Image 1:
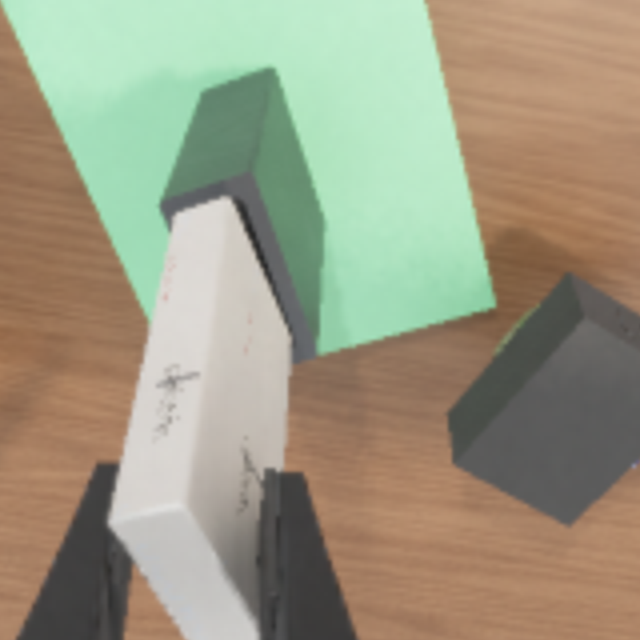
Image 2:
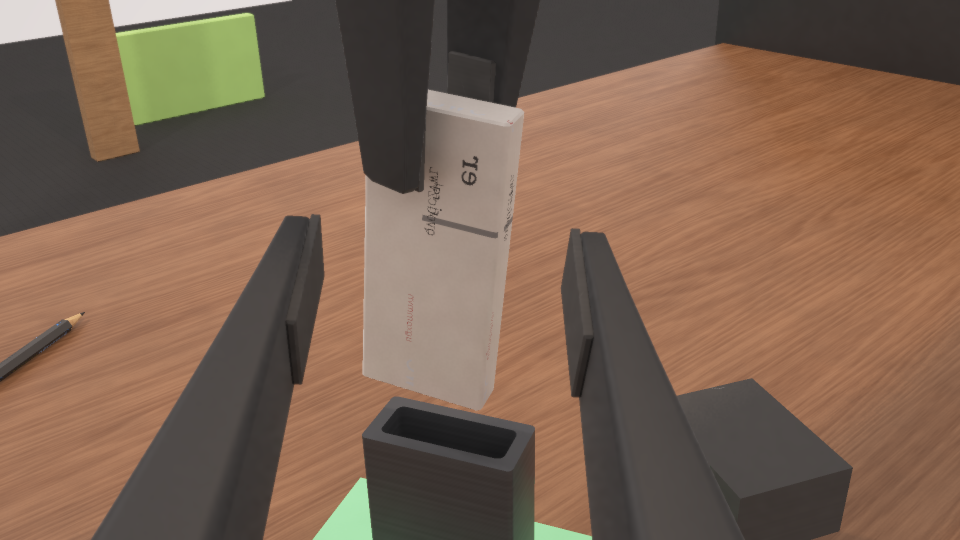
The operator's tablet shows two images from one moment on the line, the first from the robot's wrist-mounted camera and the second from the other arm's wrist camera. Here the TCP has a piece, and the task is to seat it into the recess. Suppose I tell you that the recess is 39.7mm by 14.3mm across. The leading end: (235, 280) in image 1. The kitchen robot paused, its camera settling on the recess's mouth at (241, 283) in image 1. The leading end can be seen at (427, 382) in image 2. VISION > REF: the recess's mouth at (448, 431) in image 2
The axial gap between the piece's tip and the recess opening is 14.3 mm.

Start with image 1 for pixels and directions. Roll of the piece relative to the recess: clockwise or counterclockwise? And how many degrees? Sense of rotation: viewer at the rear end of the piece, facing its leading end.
0.9 deg counterclockwise

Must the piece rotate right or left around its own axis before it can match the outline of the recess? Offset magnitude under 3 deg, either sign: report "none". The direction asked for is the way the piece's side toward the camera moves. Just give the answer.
none

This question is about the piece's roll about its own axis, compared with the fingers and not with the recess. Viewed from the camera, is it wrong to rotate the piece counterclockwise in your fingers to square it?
Yes

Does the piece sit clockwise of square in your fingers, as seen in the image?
No

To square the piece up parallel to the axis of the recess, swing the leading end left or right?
Right

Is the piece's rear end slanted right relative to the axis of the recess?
Yes

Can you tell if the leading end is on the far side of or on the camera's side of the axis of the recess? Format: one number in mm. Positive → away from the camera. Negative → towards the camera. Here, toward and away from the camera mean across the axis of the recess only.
-7.6

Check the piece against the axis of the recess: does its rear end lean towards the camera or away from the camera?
Away

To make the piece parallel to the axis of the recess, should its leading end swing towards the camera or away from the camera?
Away

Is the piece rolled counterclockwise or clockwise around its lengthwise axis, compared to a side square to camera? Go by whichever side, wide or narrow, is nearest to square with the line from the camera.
Counterclockwise
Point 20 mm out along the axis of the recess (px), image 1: (233, 325)
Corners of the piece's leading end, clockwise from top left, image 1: (176, 214), (228, 197), (289, 339), (242, 352)
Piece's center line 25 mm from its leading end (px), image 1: (226, 350)
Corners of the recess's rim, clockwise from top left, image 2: (399, 405), (518, 431), (502, 460), (378, 431)
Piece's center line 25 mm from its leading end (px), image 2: (432, 312)
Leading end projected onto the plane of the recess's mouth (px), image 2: (430, 421)
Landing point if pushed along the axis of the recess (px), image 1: (241, 251)
